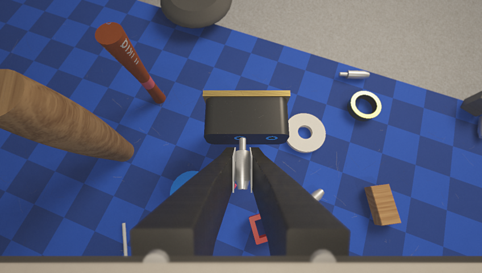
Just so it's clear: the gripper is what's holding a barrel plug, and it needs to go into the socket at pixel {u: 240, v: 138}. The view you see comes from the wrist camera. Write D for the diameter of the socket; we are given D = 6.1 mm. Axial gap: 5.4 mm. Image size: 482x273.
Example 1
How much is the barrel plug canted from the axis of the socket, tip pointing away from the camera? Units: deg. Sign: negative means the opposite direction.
0

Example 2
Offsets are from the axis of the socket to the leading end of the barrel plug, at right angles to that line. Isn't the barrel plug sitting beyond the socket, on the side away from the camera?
No

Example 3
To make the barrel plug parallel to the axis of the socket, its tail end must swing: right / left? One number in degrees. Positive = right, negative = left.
0

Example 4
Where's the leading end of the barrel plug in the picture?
(242, 138)

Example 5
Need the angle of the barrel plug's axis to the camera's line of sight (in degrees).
73°

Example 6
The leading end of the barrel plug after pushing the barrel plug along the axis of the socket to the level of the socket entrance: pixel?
(242, 131)

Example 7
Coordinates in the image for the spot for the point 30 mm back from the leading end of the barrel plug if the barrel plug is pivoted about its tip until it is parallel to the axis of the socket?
(242, 176)
